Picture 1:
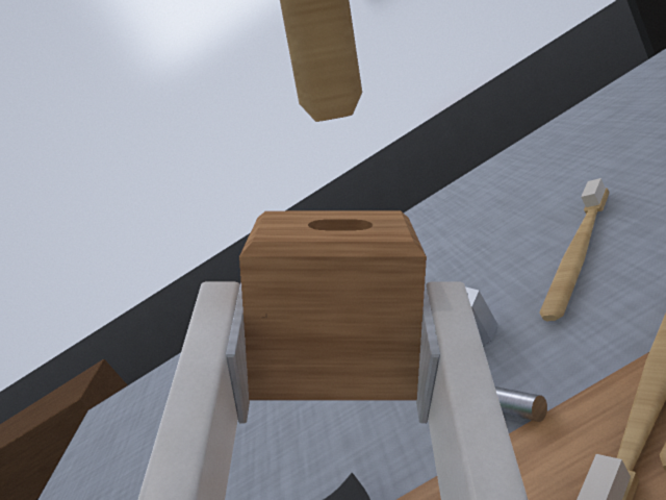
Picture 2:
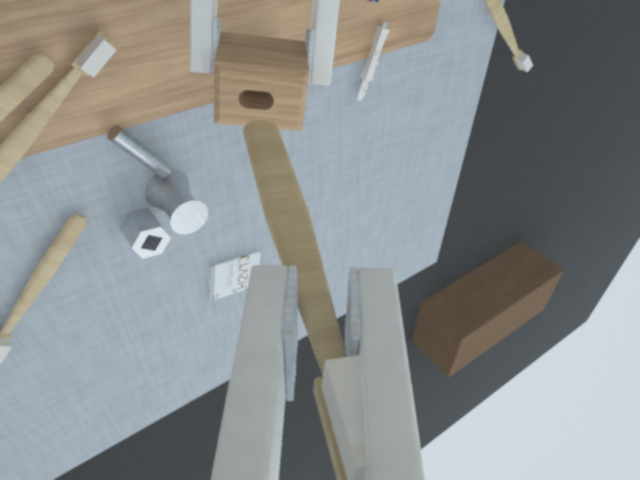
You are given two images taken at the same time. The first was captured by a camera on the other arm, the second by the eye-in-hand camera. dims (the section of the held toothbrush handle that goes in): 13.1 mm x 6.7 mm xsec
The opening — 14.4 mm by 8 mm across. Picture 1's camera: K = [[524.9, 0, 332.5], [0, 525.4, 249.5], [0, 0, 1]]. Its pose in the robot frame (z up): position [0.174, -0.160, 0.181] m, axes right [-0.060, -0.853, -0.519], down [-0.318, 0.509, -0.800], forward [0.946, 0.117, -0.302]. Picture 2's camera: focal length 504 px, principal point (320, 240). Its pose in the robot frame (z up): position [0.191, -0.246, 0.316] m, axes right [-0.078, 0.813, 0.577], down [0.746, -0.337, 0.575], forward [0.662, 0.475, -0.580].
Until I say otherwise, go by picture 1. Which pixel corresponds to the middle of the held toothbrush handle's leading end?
(334, 118)

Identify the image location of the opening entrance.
(340, 224)

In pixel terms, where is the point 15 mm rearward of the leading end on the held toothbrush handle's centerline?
(321, 40)

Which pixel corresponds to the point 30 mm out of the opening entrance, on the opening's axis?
(341, 83)

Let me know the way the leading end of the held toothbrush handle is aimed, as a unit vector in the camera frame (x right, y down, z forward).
[0.17, 0.93, 0.33]

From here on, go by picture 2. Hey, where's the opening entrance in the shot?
(256, 100)

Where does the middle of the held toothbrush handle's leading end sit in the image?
(259, 125)

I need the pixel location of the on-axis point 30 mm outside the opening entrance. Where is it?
(254, 135)

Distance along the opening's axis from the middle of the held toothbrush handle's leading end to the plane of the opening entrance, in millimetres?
23.2 mm

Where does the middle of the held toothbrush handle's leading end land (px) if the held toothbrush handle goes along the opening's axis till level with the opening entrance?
(259, 98)

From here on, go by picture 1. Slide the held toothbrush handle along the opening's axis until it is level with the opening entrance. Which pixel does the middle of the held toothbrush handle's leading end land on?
(333, 225)

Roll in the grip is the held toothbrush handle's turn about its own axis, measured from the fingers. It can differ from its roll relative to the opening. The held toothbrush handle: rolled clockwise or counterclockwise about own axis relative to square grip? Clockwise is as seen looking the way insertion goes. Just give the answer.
Clockwise

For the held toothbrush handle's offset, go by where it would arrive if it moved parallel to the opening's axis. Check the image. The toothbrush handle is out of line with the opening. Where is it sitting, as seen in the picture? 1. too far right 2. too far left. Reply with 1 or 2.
2

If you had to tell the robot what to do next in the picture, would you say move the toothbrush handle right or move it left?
I'd say move it right.

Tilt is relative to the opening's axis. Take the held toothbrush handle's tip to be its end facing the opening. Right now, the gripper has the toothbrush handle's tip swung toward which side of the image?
Right

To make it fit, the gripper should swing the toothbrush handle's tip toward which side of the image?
Left

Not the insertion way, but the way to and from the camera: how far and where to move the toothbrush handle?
0.9 mm farther from the camera

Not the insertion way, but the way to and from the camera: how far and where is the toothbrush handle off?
0.9 mm too close to the camera
